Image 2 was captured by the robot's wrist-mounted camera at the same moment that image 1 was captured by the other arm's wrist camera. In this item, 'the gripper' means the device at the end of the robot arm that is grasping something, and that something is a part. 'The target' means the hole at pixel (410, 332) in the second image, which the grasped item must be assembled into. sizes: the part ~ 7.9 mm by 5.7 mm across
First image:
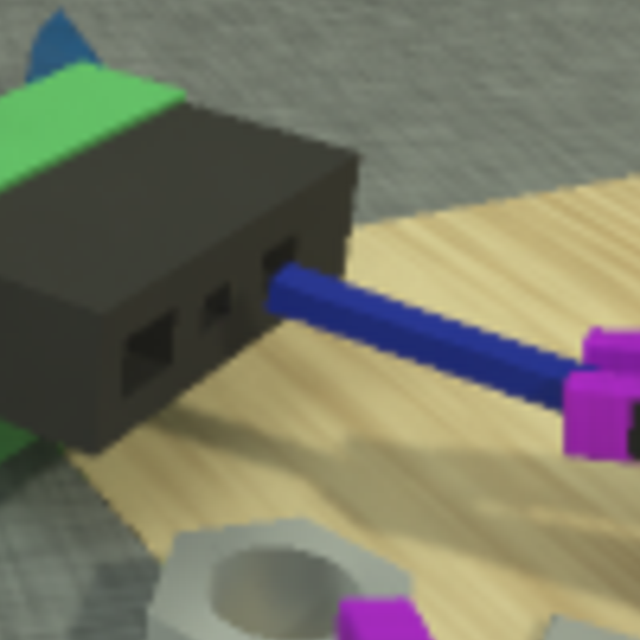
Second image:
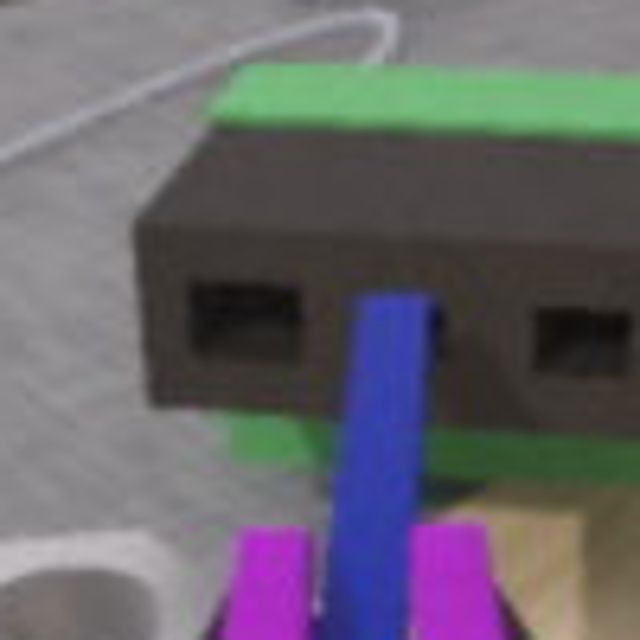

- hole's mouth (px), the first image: (216, 307)
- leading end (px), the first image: (277, 286)
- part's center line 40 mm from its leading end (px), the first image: (505, 365)
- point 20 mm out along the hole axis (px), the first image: (318, 343)
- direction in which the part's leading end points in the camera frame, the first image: [-0.87, -0.34, 0.35]
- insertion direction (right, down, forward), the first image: [-0.81, -0.32, 0.48]
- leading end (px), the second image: (395, 315)
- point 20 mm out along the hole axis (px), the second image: (381, 406)
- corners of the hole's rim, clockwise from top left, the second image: (375, 306), (445, 310), (445, 358), (376, 354)
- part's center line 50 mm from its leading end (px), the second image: (369, 575)
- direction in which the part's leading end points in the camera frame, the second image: [0.05, -0.49, 0.87]
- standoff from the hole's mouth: 11 mm
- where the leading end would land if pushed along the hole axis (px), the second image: (411, 277)
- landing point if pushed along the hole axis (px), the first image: (221, 267)
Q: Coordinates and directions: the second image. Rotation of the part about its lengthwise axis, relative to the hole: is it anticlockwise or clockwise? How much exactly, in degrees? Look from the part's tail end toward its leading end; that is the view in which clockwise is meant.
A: 0 deg
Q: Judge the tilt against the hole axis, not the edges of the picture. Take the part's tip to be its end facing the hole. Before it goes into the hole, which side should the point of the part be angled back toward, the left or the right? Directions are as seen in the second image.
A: It should be angled back toward the right.
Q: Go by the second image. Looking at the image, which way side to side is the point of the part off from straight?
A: Left
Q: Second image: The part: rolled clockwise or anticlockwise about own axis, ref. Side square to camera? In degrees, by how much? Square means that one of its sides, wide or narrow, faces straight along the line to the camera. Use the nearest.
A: anticlockwise, 6 deg
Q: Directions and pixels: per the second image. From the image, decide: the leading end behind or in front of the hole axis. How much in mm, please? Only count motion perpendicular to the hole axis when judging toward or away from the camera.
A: in front, 7 mm
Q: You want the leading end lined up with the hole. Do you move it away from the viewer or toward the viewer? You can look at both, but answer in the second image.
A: away
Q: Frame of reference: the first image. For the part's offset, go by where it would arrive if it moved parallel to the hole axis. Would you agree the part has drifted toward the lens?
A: Yes
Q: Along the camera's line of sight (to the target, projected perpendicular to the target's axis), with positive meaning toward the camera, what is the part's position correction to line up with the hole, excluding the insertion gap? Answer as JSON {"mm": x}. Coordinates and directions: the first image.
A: {"mm": -4}
